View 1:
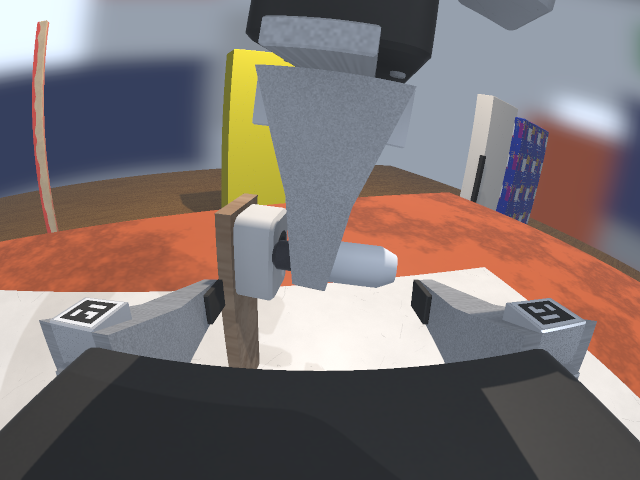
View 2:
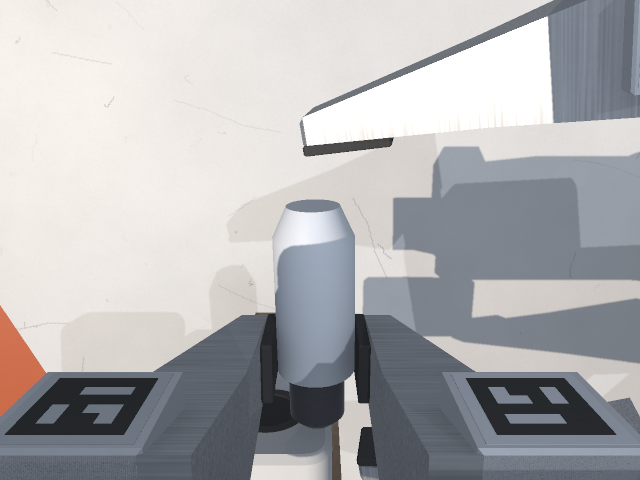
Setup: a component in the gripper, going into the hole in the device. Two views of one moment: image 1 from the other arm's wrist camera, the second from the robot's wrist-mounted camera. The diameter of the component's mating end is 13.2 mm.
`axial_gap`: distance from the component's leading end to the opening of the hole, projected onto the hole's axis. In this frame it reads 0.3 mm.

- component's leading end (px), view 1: [274, 253]
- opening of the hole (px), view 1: [281, 249]
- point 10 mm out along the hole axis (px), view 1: [301, 252]
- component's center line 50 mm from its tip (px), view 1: [387, 268]
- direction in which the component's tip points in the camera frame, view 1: [-0.99, -0.12, 0.10]
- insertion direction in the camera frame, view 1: [-0.98, -0.15, 0.11]
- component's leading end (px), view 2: [317, 416]
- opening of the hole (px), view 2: [268, 409]
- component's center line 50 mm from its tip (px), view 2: [313, 220]
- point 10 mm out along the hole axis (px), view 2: [267, 374]
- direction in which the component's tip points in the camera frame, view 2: [0.02, 0.95, 0.30]
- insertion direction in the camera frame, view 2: [0.00, 0.96, 0.28]
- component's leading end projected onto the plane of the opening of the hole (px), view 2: [317, 417]
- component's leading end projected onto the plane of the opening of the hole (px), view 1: [274, 253]
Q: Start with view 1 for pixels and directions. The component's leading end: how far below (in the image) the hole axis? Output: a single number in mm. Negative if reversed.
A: 2.5
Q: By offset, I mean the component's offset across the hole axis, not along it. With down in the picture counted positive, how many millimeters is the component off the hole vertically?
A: 2.5 mm
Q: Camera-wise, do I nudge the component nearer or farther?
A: farther
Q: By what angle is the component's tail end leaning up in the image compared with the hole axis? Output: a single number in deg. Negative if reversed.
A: 2
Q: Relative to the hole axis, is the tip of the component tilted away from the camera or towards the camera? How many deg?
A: 0°
